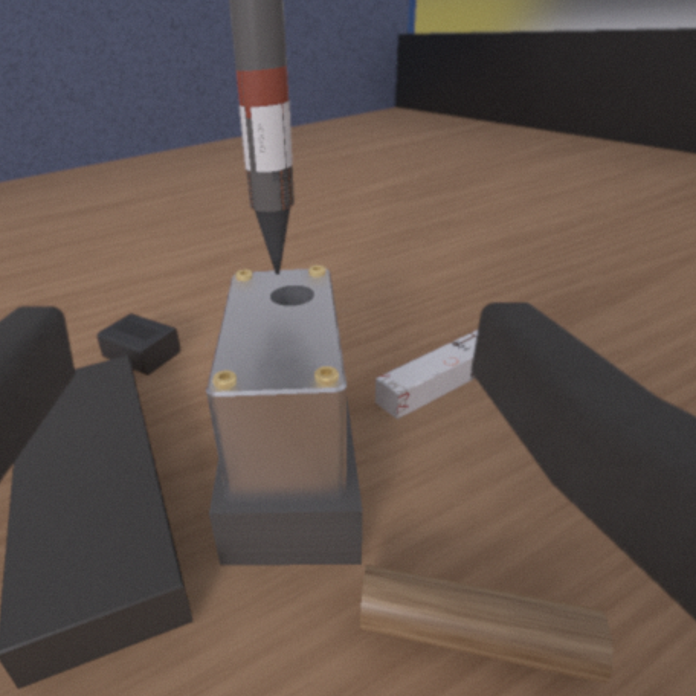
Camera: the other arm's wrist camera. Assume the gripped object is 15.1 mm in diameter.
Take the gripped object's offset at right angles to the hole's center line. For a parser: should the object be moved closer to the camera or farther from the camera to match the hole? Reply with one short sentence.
It should be moved farther from the camera.
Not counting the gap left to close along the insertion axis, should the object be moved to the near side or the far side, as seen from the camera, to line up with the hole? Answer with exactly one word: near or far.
far
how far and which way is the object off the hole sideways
5 mm left
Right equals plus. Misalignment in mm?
-5 mm
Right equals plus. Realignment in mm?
5 mm
